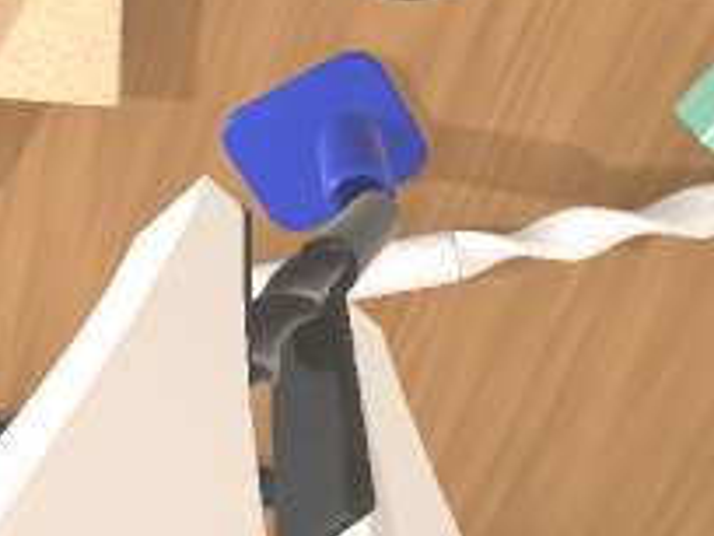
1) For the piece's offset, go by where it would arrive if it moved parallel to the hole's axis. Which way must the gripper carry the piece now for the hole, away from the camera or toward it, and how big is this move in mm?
Toward the camera, 2.6 mm.

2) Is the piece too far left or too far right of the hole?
right

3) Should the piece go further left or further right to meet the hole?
left

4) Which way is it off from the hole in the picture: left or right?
Right

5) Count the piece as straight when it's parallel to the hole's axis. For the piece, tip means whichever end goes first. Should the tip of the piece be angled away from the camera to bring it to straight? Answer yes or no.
no

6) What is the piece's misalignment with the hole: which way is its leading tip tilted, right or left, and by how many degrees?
Right, 14 degrees
